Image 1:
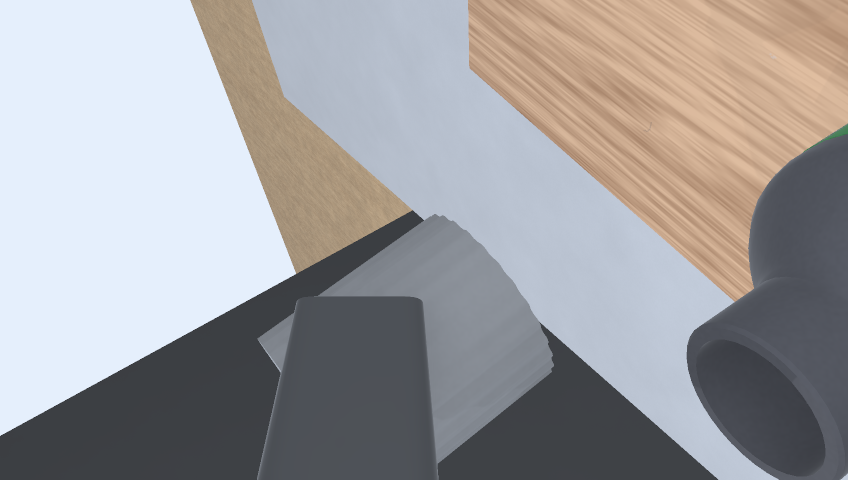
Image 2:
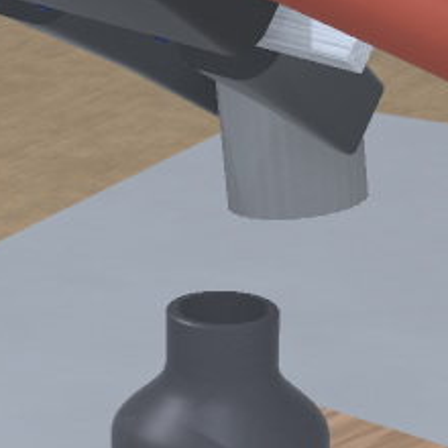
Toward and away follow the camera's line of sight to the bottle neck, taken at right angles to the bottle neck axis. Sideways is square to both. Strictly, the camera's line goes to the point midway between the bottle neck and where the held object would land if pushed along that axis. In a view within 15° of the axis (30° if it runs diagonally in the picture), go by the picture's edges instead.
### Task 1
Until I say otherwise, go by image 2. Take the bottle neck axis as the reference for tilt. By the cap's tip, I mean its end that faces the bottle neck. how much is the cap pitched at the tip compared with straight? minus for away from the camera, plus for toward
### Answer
+2.1°
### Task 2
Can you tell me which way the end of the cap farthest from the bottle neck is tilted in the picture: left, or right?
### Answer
Left
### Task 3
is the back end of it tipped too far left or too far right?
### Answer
left
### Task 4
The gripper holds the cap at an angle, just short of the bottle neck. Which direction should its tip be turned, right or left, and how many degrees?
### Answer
Left, 6.9 degrees
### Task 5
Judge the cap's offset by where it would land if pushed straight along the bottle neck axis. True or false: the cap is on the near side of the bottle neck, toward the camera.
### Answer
False
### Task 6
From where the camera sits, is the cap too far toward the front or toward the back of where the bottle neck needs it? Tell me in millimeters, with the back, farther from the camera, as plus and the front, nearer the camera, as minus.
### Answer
+37.7 mm
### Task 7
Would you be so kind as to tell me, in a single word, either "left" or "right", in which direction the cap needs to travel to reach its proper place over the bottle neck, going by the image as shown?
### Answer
left
